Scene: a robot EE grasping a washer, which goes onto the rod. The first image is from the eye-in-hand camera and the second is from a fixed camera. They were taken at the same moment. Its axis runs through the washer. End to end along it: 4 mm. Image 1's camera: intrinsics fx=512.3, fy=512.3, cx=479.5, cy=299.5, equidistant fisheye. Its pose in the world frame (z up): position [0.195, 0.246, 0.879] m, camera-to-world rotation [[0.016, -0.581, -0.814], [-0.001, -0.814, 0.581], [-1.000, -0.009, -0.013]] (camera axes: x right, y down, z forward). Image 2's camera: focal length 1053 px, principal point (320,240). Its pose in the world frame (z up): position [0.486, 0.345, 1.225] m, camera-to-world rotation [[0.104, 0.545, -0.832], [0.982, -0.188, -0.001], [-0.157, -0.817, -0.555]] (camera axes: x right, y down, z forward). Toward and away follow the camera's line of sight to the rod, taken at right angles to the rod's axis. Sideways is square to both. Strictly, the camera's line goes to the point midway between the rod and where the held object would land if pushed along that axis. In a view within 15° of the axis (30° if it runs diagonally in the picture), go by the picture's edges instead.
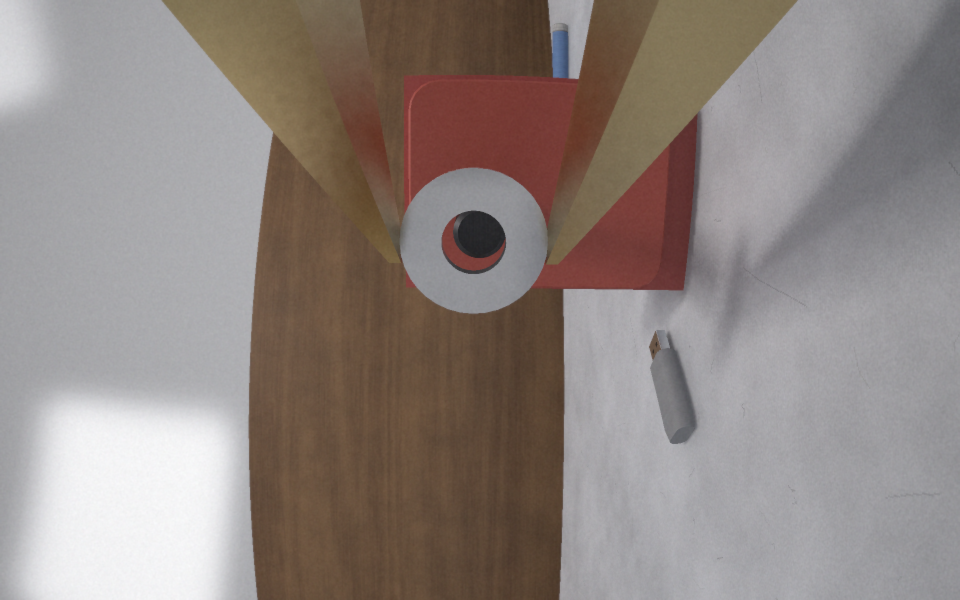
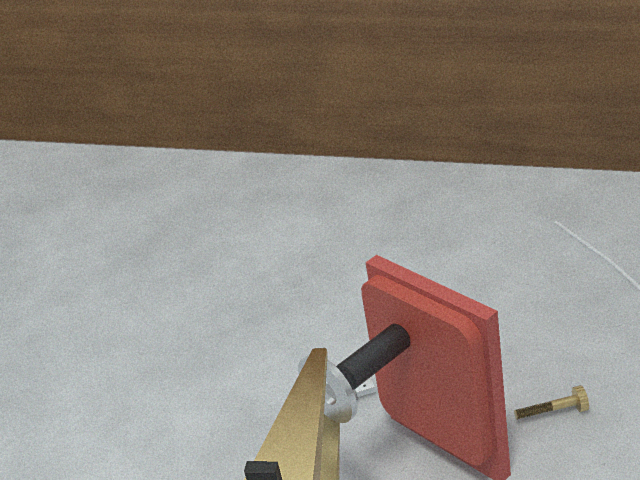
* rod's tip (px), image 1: (479,233)
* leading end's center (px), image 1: (473,239)
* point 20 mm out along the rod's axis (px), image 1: (480,247)
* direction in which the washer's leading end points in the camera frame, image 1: [-0.01, -0.30, 0.95]
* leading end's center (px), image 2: (330,386)
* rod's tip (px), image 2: (344,378)
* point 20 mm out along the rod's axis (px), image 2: (315,400)
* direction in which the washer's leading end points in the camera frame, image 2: [0.72, -0.48, 0.50]
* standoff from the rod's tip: 9 mm
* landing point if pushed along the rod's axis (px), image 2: (343,376)
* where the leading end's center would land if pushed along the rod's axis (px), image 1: (473,233)
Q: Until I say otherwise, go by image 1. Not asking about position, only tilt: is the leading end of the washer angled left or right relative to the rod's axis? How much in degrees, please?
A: 0°
